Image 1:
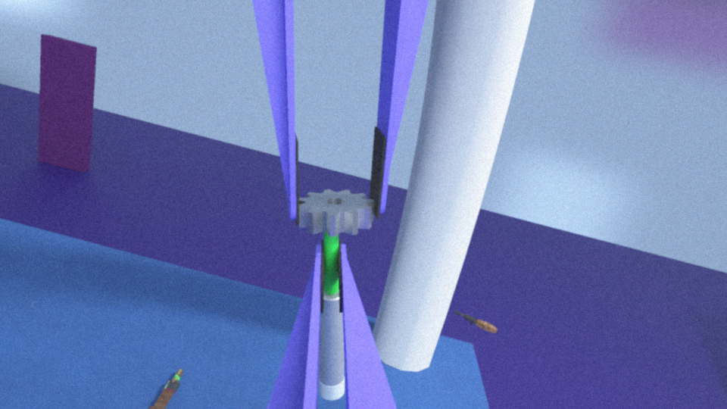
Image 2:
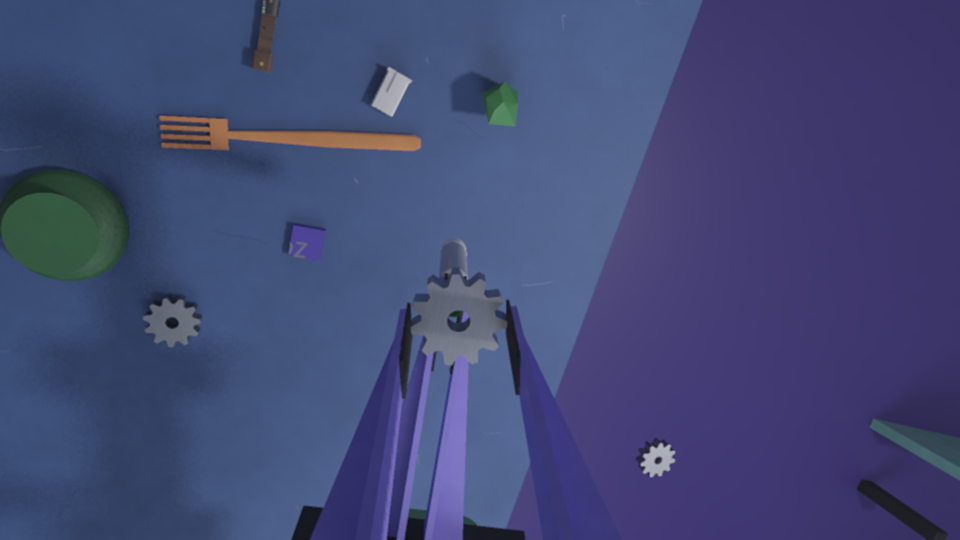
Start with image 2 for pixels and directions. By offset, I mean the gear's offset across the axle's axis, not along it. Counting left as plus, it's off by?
-1.8 mm

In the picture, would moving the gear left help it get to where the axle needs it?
Yes

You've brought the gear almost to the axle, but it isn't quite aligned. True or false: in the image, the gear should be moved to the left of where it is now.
True
